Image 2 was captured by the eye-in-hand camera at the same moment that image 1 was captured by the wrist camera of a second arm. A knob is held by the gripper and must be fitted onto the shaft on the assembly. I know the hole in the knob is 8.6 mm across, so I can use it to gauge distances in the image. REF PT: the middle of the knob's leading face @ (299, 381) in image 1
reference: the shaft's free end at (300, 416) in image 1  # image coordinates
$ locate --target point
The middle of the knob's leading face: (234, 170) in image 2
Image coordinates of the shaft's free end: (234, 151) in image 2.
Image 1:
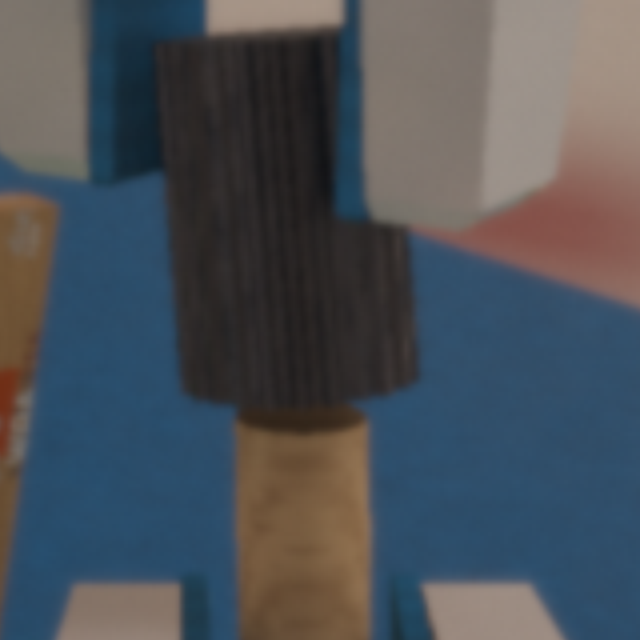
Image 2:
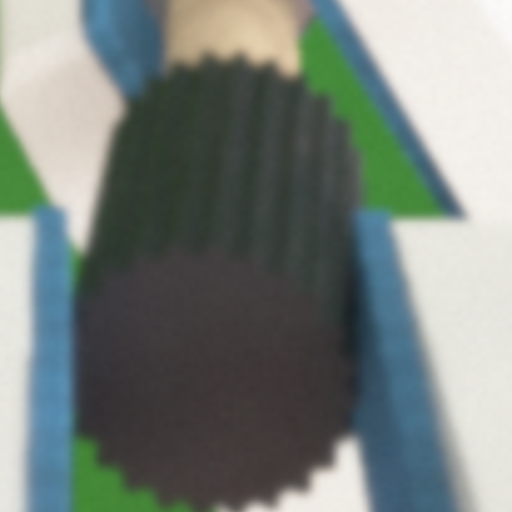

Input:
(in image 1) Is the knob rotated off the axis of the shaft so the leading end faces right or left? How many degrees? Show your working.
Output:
Leading end at (299, 381)
20 mm back along its center line: (274, 62)
If it were straight, that would be at (294, 63)
The difference has a component of 20.3 px left
At about 16.27 px/mm, that's 20.3 / 16.27 = 1.2 mm
Its back end leans asin(1.2 / 20) = 3° that way, so its leading end points right
Final answer: Right, 3 deg
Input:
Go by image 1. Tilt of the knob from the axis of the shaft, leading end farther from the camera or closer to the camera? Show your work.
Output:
If it were straight, the knob would be seen about 75° from end-on
It's seen about 78° from end-on
Its back end leans 78 - 75 = 3° farther from the camera, so its leading end points closer to the camera
Final answer: Closer
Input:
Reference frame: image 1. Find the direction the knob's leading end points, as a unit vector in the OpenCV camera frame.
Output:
[0.08, 1.00, 0.02]
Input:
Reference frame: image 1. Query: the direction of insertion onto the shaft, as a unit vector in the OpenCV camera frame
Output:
[0.03, 1.00, 0.07]
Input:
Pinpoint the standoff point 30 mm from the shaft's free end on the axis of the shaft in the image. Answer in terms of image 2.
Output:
(243, 465)
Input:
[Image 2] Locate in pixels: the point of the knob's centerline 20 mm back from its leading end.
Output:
(209, 363)
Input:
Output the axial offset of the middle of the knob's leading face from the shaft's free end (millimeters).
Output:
2.2 mm
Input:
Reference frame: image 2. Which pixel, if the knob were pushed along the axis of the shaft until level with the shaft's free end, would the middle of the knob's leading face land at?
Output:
(233, 151)
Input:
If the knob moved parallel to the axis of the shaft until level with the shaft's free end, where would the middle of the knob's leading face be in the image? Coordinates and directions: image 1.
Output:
(300, 415)
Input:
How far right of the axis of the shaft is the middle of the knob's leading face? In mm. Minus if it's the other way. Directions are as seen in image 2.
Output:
0.0
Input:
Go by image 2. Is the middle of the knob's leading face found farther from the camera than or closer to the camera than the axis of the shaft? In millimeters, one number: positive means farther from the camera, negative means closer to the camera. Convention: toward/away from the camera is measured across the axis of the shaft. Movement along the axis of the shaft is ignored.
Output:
0.0
